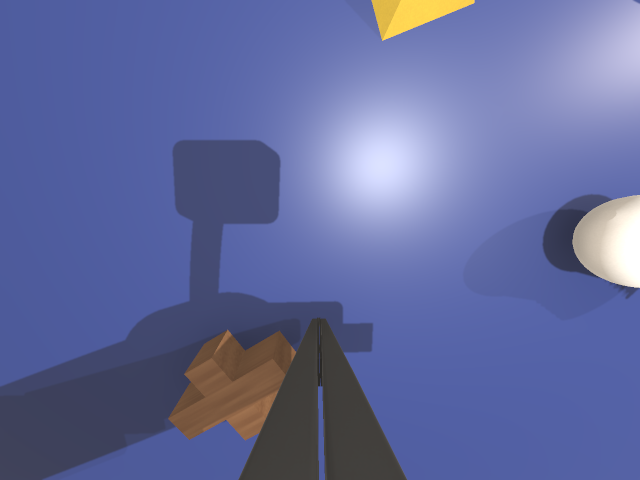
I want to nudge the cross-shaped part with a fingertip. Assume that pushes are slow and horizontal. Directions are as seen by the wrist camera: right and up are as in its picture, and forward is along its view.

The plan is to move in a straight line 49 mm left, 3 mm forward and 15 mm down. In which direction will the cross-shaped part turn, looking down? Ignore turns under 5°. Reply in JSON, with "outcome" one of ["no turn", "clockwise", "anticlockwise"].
{"outcome": "anticlockwise"}

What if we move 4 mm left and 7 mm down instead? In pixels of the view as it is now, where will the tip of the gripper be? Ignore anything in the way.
[311, 340]
